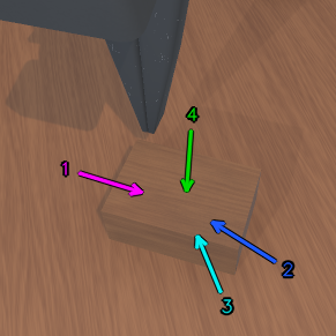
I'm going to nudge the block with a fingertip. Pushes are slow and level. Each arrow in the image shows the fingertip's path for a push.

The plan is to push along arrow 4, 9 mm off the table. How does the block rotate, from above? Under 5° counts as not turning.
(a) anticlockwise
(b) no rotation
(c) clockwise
b
